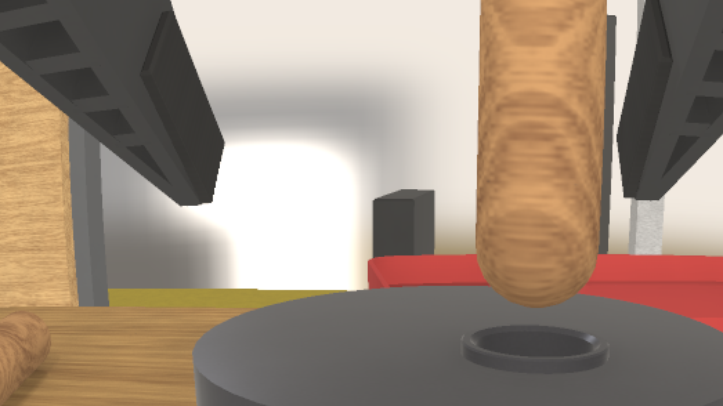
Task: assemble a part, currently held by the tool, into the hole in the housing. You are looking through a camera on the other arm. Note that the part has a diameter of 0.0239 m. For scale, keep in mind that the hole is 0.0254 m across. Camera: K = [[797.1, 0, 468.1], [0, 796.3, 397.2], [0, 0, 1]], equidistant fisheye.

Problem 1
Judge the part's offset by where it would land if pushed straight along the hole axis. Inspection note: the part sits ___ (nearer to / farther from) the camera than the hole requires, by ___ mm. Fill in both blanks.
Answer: Nearer to, 9.7 mm
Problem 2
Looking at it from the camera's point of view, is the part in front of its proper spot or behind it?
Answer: front
